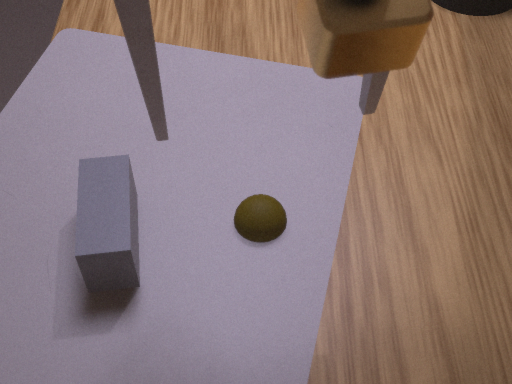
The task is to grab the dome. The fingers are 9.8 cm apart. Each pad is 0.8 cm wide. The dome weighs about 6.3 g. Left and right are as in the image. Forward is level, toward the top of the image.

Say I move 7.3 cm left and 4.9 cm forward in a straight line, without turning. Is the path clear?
Yes
